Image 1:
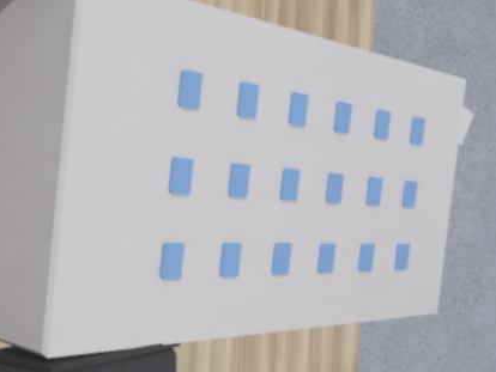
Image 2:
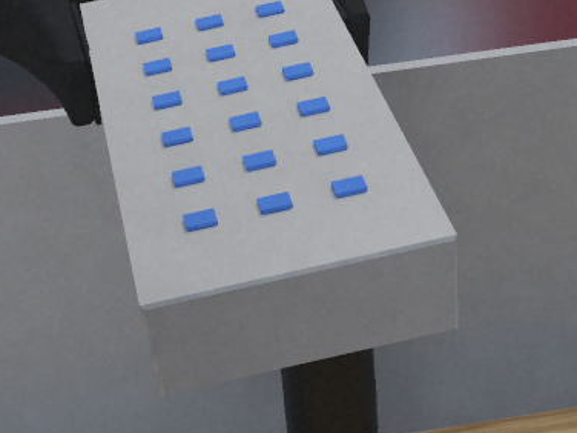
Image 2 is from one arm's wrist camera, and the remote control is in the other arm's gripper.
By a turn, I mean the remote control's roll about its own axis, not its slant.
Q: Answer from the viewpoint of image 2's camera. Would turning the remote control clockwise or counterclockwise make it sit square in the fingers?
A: clockwise
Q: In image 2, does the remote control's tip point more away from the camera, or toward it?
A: toward
